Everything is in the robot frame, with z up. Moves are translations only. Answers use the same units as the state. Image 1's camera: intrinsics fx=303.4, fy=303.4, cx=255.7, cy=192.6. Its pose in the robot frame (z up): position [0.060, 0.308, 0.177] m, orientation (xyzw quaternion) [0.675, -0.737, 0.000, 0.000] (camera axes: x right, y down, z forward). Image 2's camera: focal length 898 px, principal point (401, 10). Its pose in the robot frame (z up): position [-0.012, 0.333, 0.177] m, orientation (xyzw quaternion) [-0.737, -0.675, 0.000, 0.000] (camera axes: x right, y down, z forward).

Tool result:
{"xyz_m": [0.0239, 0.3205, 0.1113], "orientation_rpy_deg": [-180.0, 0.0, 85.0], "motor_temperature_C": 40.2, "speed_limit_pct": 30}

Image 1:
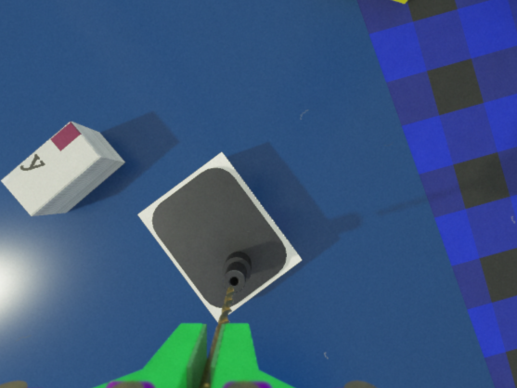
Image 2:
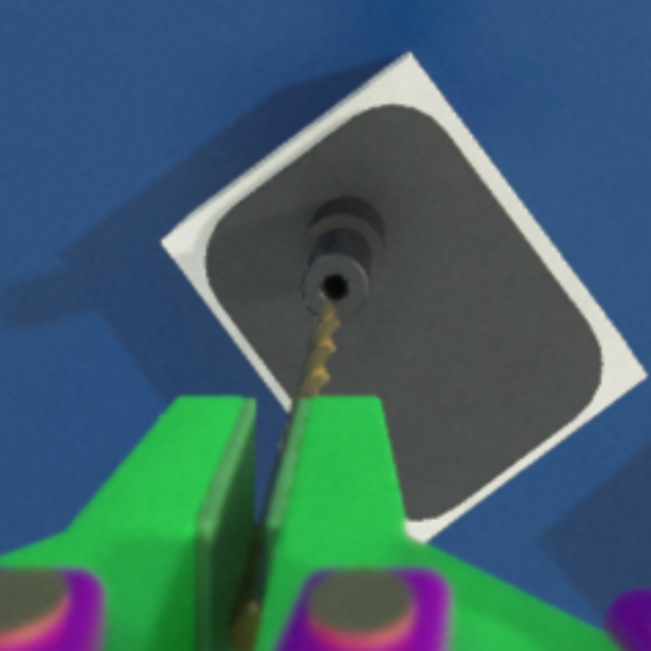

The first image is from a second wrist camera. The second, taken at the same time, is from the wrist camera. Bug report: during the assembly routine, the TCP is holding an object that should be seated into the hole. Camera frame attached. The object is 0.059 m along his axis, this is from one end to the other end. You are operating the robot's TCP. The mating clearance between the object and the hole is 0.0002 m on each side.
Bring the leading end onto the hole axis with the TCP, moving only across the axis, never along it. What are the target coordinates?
[0.0239, 0.3203, 0.1113]

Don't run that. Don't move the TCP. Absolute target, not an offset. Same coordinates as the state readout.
[0.0239, 0.3205, 0.1113]
